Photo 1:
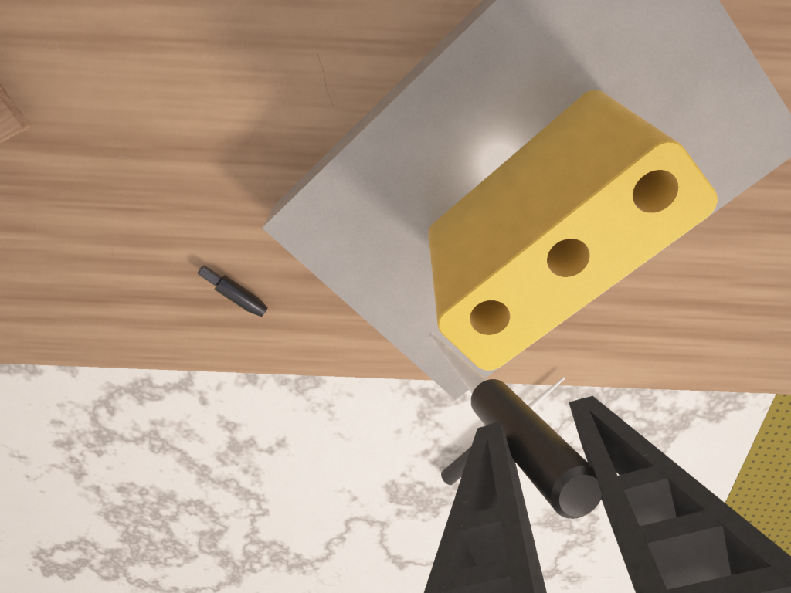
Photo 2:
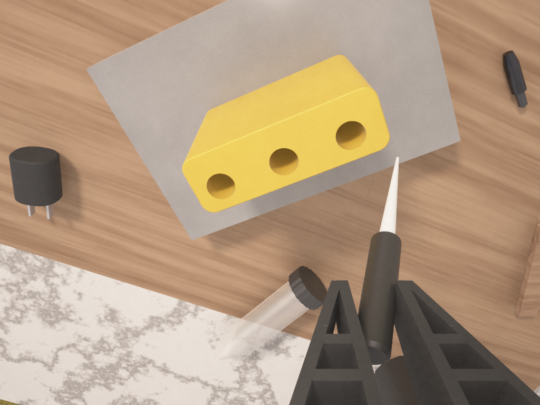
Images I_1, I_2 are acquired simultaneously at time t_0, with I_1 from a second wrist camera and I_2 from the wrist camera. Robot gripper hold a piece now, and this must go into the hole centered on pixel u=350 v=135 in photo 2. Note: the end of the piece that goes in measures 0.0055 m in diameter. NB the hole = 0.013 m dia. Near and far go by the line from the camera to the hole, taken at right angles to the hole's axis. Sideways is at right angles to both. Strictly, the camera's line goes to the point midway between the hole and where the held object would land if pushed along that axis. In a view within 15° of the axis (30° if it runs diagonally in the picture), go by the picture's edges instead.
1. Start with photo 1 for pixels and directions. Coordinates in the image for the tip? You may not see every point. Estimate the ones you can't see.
[430, 334]
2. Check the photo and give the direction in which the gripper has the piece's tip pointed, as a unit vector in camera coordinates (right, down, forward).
[-0.21, -0.23, 0.95]
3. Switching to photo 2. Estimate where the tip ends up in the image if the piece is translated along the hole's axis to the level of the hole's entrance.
[392, 149]
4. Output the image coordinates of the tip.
[397, 158]
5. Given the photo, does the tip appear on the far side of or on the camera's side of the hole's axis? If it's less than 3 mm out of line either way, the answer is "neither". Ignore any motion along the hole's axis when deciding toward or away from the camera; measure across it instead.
Far side
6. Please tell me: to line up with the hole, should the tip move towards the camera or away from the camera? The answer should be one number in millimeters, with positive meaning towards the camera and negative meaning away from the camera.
+15.3
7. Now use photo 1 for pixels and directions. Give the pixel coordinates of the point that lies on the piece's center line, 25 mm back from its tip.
[454, 360]
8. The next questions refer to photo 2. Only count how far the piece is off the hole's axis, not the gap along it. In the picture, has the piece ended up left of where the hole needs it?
No
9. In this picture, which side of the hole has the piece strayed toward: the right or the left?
It has strayed toward the right.
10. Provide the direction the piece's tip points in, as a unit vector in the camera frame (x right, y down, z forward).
[0.29, -0.60, 0.75]
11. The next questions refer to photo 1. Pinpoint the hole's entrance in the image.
[489, 317]
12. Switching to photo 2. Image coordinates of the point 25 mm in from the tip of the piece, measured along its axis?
[392, 193]
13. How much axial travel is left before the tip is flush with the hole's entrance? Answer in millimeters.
9.3 mm
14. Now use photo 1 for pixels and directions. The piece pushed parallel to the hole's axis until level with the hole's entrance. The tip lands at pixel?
[429, 318]
